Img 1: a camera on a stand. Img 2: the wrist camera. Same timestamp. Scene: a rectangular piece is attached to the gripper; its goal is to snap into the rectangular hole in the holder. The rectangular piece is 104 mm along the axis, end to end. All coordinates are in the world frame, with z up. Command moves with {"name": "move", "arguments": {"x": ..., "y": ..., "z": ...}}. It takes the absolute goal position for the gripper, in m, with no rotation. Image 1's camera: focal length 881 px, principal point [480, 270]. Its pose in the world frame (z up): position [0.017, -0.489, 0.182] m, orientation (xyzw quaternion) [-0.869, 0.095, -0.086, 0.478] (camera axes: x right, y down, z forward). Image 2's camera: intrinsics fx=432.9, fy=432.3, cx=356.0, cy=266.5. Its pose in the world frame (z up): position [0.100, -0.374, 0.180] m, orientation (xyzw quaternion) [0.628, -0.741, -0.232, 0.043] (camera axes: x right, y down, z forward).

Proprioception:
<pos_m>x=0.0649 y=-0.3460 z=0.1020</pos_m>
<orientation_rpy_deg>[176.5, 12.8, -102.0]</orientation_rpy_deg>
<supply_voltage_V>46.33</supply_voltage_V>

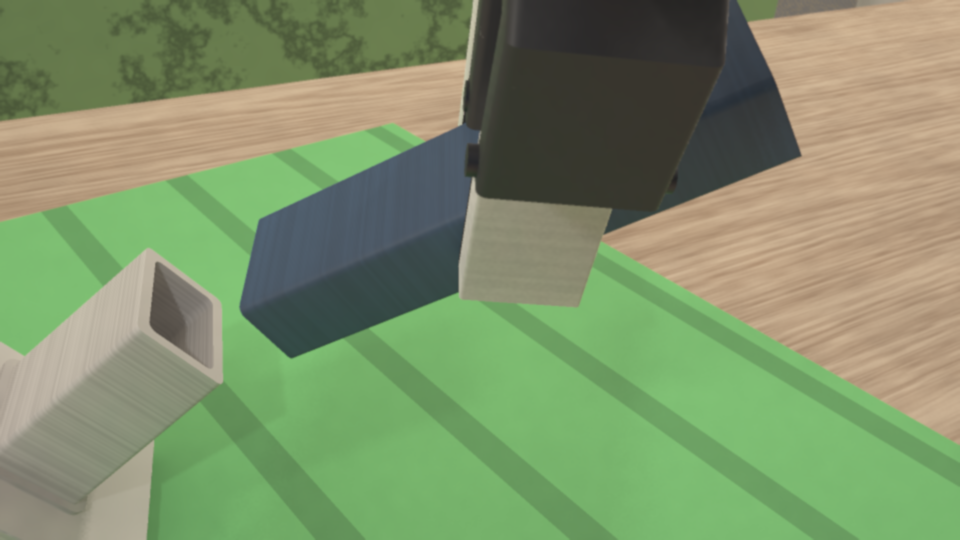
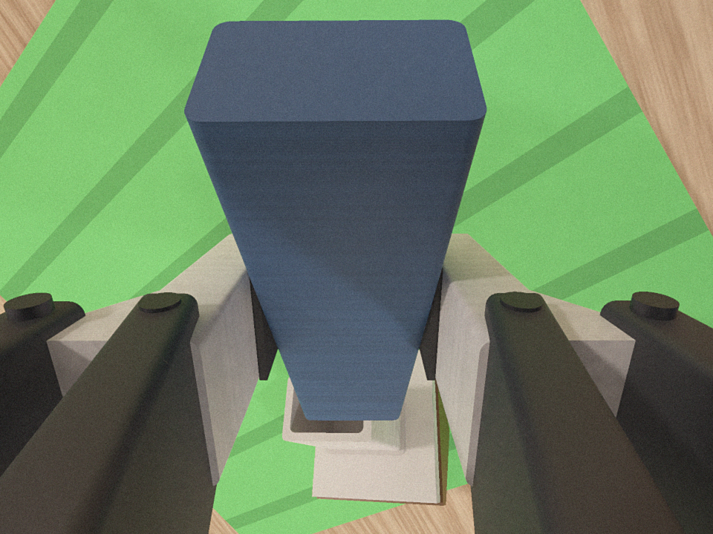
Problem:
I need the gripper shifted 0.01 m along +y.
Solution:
{"name": "move", "arguments": {"x": 0.0649, "y": -0.3360, "z": 0.1020}}
